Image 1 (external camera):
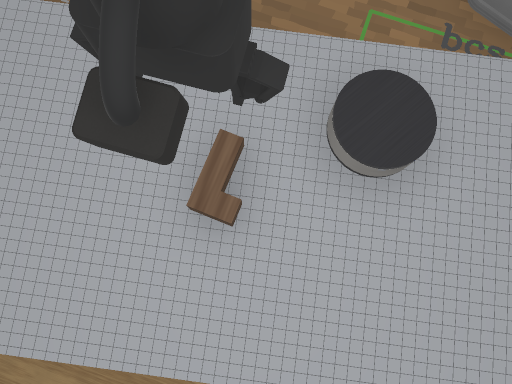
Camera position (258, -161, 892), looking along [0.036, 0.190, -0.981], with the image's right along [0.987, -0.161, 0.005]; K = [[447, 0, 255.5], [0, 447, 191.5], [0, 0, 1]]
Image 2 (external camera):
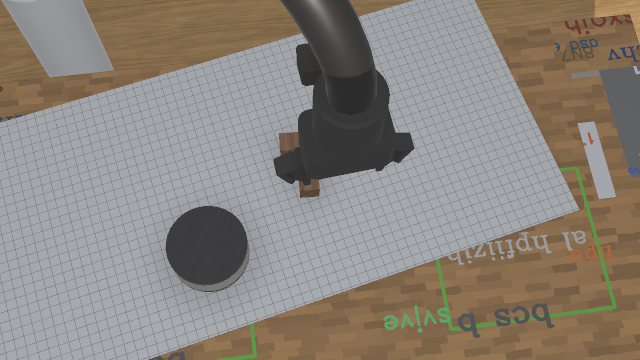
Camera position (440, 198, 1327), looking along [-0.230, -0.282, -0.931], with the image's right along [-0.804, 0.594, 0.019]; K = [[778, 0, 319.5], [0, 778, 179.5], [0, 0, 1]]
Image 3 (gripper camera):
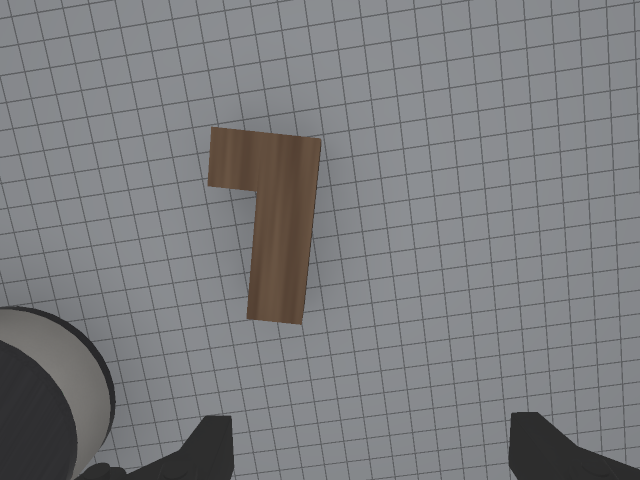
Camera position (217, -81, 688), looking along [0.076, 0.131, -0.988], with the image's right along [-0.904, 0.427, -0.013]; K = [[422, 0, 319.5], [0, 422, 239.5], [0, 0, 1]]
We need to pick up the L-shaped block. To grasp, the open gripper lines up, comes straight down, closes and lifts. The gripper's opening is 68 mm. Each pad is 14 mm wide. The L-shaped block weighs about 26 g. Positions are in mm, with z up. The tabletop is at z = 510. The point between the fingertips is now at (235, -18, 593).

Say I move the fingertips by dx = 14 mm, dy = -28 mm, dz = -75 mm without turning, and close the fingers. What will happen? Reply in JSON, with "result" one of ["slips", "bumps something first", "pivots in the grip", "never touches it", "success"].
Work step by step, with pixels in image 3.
Open fingertips: (212, 286) and (375, 283)
Their height above the table: 8 mm
Way in: clear.
The fingers overlap it by 15 mm from their tips.
Width at the pads: 21 mm
Once gripped, the pads press on it head-on.
Weight: about 26 g
Center of mass: (276, 214), 30 mm horizontally from the middle of where it's gripped
The pads can hold that.
Answer: {"result": "success"}

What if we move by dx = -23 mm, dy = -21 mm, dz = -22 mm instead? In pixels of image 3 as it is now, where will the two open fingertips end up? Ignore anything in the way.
(287, 303) and (525, 300)

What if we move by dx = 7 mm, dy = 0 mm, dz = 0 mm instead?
(207, 453) and (482, 450)

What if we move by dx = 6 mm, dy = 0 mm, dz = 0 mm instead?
(213, 450) and (488, 448)
